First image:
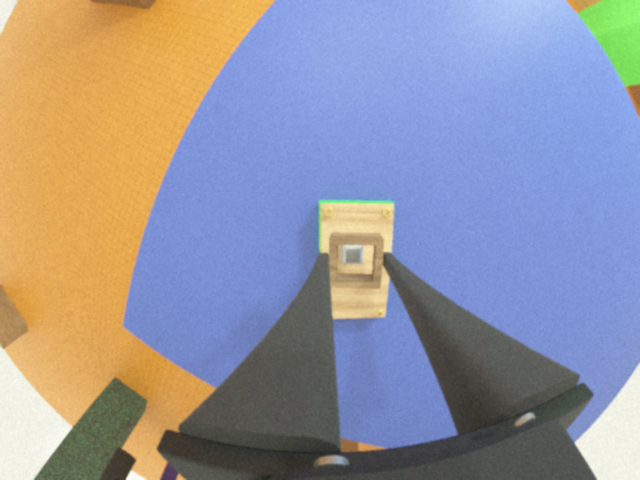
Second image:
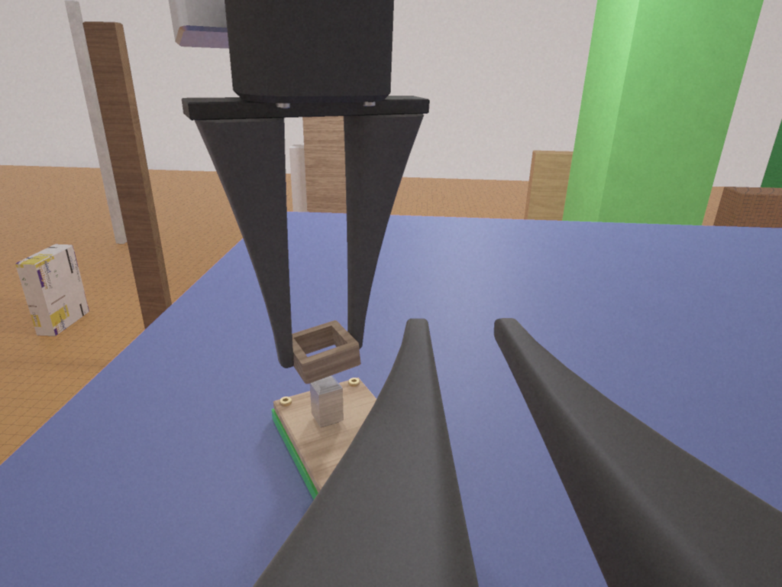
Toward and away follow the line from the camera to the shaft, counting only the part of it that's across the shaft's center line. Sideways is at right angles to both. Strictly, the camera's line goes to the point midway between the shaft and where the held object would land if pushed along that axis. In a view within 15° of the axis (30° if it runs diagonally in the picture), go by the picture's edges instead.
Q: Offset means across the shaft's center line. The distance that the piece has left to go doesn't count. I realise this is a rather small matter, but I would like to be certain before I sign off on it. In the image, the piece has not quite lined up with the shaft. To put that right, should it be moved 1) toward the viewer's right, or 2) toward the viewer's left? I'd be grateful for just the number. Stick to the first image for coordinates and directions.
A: 2
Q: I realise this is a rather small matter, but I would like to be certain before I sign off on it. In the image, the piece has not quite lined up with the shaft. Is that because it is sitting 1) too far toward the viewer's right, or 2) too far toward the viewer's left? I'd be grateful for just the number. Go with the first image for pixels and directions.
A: 1
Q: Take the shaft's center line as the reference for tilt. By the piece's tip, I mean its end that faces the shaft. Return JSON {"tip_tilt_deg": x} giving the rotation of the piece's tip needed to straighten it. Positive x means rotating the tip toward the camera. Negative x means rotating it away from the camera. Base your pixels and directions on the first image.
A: {"tip_tilt_deg": 2}
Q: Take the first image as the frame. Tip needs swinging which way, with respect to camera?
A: Toward the camera.
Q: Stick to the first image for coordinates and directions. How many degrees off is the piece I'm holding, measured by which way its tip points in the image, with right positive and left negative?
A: 5°
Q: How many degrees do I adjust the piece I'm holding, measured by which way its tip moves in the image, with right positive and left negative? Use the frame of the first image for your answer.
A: -5°
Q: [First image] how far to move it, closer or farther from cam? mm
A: farther, 2.4 mm
